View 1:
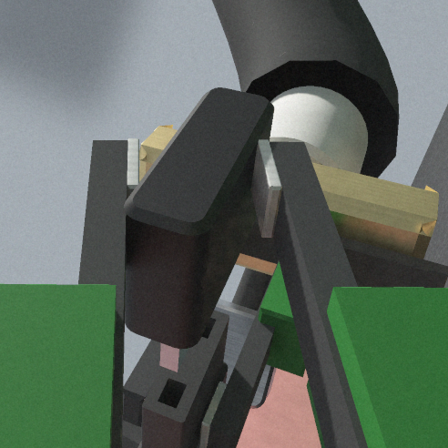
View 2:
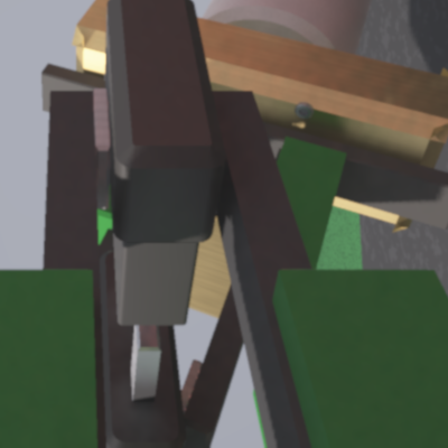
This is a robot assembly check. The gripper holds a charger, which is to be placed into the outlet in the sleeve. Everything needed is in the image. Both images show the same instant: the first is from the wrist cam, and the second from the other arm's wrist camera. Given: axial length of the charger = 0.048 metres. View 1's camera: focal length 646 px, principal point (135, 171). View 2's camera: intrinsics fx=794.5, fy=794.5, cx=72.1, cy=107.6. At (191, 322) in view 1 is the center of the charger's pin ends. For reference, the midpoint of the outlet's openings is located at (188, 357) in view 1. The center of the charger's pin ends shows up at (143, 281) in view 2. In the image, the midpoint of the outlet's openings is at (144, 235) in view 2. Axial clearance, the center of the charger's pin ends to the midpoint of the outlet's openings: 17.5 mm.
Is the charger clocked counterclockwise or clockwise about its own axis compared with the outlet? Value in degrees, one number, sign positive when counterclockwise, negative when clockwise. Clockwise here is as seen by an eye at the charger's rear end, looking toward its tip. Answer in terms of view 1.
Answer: 0
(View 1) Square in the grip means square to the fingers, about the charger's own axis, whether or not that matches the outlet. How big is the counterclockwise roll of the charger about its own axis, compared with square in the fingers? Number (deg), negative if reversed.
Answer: -24
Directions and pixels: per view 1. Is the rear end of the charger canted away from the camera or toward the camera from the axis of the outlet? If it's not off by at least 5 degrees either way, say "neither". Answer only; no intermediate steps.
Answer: neither
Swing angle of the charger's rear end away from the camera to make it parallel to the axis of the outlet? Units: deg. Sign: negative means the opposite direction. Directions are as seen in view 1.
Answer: 0
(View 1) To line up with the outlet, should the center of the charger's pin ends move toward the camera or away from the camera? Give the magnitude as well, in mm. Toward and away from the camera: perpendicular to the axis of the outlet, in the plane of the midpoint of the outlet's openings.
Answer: away, 3.9 mm
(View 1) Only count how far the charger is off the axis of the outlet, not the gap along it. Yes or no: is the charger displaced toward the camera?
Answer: Yes
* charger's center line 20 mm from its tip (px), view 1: (197, 258)
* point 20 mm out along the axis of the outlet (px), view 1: (193, 301)
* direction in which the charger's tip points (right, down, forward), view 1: [-0.01, 0.80, 0.59]
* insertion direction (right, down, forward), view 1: [-0.01, 0.81, 0.59]
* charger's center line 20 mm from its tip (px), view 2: (138, 341)
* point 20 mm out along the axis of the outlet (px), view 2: (138, 306)
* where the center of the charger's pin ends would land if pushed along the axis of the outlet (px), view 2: (149, 218)
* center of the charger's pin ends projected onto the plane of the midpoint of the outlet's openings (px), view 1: (187, 371)
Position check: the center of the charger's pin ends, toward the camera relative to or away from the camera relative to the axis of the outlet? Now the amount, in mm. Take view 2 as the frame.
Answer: away, 3.9 mm
